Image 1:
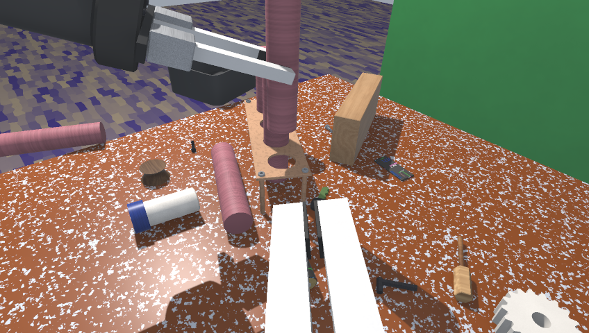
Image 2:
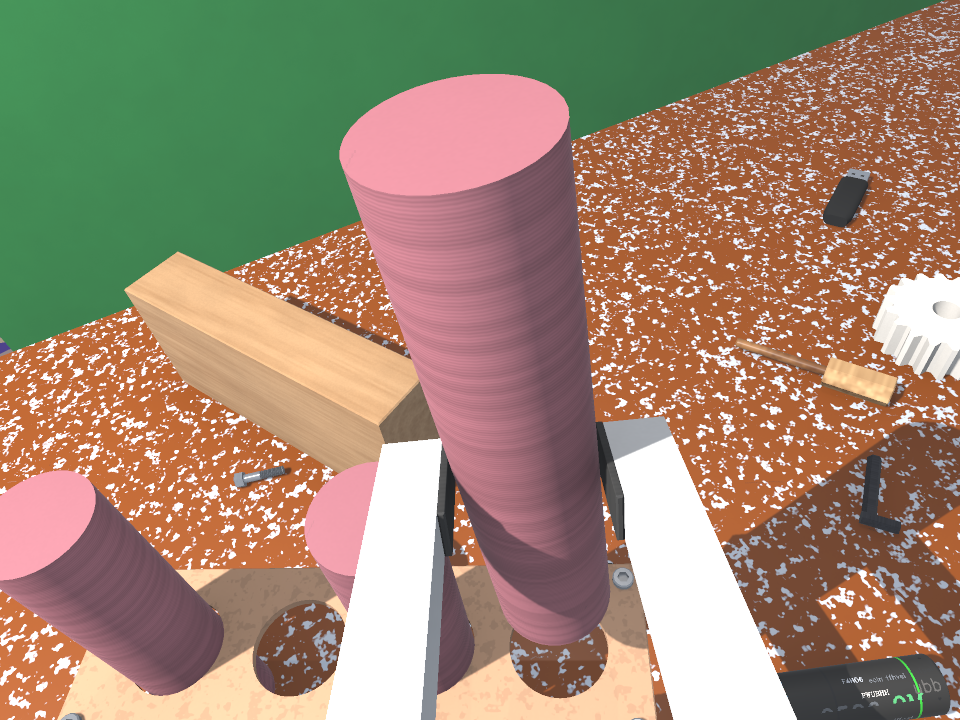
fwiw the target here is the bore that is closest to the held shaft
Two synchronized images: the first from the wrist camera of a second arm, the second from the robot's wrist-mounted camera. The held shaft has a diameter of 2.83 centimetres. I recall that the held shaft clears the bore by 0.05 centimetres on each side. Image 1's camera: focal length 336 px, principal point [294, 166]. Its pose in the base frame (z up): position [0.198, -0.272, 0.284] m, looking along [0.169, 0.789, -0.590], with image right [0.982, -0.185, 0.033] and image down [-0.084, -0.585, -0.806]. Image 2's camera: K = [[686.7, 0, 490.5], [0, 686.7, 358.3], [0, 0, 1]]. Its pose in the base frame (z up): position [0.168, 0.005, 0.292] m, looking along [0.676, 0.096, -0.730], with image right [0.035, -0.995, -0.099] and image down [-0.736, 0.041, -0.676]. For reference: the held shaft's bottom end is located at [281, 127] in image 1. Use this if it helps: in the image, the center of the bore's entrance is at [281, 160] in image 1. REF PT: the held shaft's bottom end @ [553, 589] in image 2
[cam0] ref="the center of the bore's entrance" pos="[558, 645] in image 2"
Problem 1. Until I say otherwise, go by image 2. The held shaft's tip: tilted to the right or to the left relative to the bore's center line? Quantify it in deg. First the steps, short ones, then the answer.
Tip at [553, 589]
50 mm back along its center line: [530, 480]
If it were straight, that would be at [546, 482]
The difference has a component of 15.9 px to the left
At about 4.96 px/mm, that's 15.9 / 4.96 = 3.2 mm
Its back end leans asin(3.2 / 50) = 4° that way, so its tip points to the right
So: Right, 4°
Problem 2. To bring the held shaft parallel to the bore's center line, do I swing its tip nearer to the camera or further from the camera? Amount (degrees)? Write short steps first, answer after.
Tip at [553, 589]
50 mm back along its center line: [530, 480]
If it were straight, that would be at [546, 482]
The difference has a component of 2.5 px further from the camera
At about 4.24 px/mm, that's 2.5 / 4.24 = 0.6 mm
Its back end leans asin(0.6 / 50) = 1° that way, so its tip points nearer to the camera
So: Further, 1°
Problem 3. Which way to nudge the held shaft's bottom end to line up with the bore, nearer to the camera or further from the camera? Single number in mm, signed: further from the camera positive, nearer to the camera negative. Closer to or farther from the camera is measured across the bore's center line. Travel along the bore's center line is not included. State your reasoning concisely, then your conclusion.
Image 2: tip at [553, 589], bore at [558, 645]
Image 1: tip at [281, 127], bore at [281, 160]
Let g be the gap along the axis, d the offset away from image 2's camera, and s the offset to the right in image 2
s ≈ -0.1 mm
In image 2 it looks 13.2 mm out along the axis: 0.34 g + 0.94 d = 13.2
In image 1 it looks 32.2 mm out along the axis: 0.82 g + 0.12 d - 0.56 s = 32.2
Solving: g = 39.2 mm, d = -0.1 mm
So: +0.1
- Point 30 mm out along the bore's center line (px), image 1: [282, 135]
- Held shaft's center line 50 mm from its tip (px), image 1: [282, 75]
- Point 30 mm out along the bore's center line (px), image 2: [555, 603]
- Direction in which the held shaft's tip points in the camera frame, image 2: [0.16, 0.68, 0.72]
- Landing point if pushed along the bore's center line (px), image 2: [558, 646]
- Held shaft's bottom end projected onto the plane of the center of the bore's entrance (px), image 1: [281, 160]
